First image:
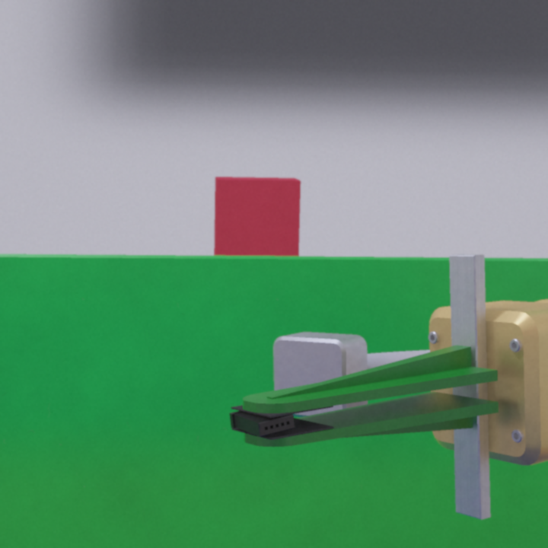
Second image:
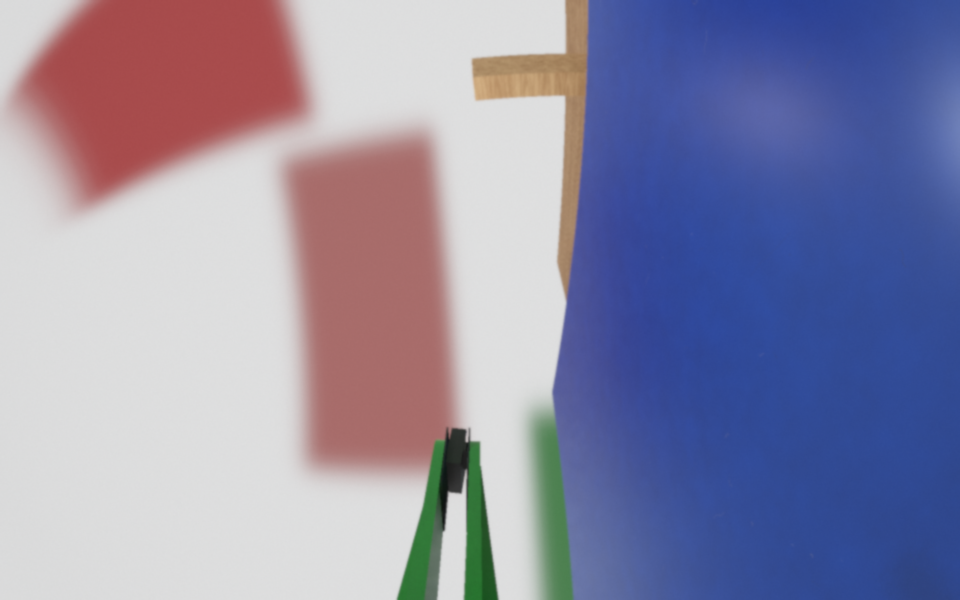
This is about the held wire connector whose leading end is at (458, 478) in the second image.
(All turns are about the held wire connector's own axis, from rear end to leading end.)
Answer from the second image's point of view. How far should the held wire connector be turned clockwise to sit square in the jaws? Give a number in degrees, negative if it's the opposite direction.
-5.4
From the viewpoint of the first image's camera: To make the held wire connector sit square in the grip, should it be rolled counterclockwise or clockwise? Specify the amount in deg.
clockwise, 5.4°
